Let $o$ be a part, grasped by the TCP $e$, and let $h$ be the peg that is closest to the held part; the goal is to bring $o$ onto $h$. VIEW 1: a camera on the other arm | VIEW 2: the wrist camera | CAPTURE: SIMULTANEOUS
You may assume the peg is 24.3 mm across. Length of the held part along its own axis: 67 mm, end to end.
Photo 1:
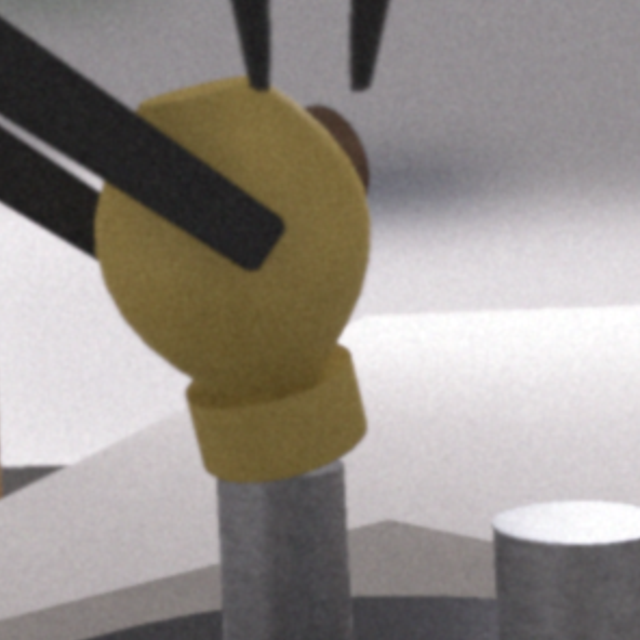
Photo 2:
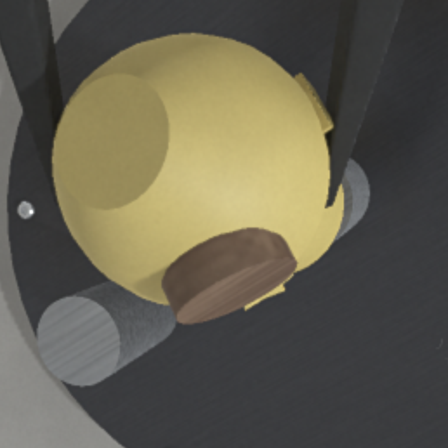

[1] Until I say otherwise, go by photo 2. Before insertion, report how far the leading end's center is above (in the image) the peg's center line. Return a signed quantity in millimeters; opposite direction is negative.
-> -0.9
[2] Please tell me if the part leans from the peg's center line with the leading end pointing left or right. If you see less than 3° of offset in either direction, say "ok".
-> right
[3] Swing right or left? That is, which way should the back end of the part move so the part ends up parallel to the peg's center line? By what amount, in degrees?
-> right, 11.5°
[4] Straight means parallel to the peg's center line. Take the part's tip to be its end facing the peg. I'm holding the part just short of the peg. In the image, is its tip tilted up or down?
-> Down
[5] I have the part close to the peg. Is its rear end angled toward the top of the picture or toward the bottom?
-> Top
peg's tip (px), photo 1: [279, 466]
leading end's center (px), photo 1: [285, 443]
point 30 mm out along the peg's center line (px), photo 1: [272, 307]
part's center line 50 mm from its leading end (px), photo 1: [222, 185]
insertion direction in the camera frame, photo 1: [0.05, 1.00, -0.02]
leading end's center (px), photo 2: [278, 207]
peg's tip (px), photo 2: [300, 202]
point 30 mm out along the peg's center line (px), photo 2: [274, 210]
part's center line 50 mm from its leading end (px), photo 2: [168, 164]
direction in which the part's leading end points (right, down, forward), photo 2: [0.48, 0.06, 0.88]
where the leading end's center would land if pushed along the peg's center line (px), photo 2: [282, 206]
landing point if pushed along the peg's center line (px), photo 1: [287, 470]
